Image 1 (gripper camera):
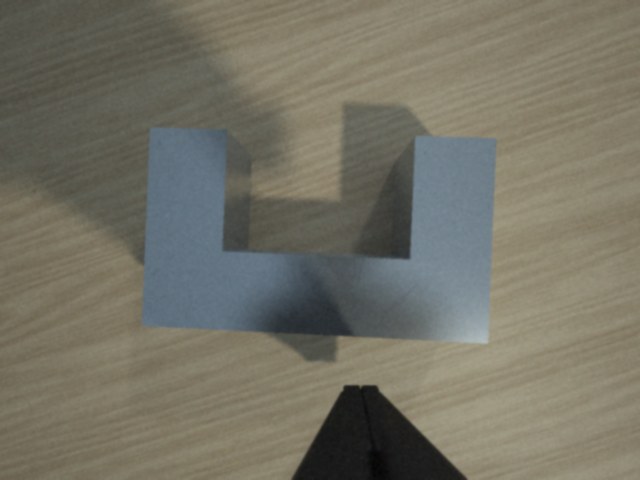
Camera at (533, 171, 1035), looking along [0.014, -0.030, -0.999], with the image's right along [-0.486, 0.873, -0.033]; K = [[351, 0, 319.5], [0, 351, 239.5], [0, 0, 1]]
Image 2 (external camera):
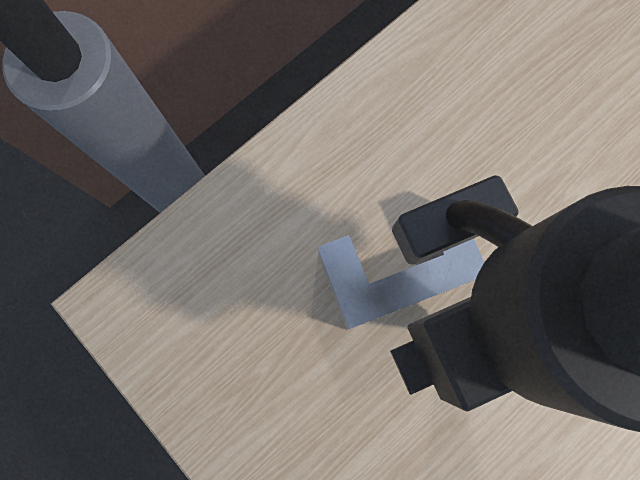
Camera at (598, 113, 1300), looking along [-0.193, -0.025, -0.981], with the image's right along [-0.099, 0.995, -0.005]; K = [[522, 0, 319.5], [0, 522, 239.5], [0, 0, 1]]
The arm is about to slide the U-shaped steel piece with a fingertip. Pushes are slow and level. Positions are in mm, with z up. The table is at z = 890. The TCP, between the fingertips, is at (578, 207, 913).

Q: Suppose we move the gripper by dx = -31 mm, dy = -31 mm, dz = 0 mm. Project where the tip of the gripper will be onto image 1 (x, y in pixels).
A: (326, 282)

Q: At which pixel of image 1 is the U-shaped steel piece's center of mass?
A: (317, 251)

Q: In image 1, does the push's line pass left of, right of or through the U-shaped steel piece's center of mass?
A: Through it

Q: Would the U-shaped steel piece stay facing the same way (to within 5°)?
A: Yes
